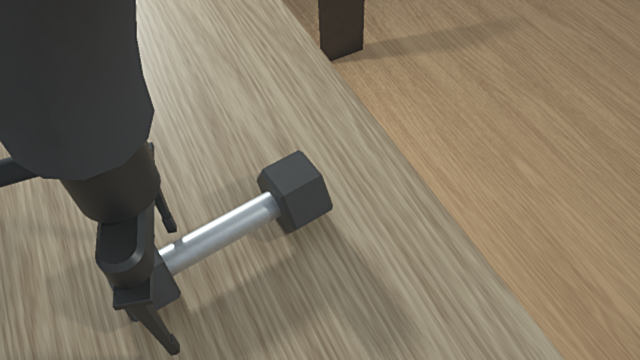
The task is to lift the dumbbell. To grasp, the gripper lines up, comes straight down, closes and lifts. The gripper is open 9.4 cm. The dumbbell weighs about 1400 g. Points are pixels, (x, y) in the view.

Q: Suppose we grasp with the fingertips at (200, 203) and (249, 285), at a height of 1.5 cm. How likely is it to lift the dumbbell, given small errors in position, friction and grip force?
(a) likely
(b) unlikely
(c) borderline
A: a
